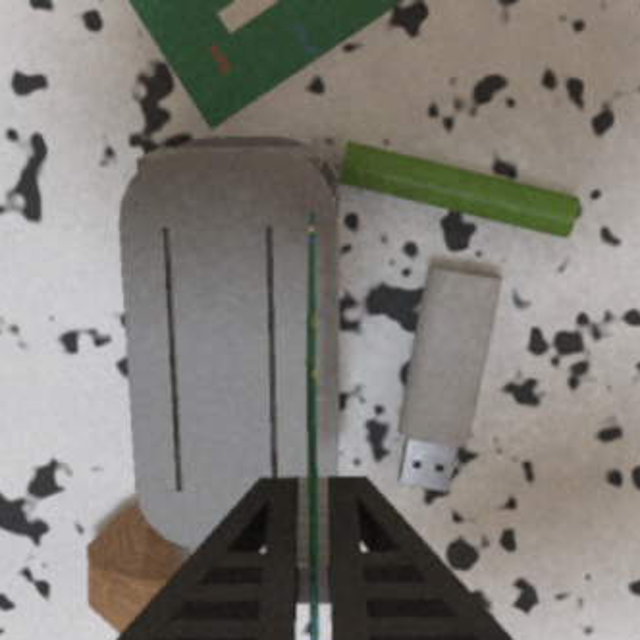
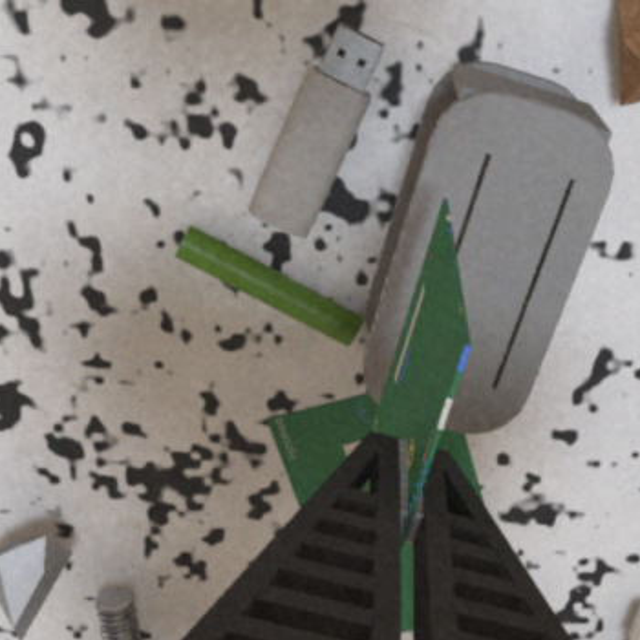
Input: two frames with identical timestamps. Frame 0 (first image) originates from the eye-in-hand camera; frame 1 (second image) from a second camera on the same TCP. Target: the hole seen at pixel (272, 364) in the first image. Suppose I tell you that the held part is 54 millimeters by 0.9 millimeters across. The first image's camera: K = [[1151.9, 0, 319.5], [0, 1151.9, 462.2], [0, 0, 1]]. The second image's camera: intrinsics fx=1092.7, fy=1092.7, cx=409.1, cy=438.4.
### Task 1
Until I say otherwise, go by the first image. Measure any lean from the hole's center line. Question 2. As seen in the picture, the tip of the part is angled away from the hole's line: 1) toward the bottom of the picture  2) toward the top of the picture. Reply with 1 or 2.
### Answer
2
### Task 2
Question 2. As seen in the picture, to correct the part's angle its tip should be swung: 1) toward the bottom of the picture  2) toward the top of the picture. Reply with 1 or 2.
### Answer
1
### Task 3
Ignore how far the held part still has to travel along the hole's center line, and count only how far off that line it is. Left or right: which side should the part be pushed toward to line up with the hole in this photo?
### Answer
left
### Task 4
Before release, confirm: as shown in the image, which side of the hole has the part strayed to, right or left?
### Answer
Right
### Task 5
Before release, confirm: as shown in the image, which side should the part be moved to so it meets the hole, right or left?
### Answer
Left
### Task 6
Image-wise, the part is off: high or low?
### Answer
High
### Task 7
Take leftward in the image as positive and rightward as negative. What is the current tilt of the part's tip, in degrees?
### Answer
2°
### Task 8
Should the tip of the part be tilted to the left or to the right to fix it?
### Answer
The tip should be tilted to the right.
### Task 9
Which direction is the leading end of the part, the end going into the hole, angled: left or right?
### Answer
left
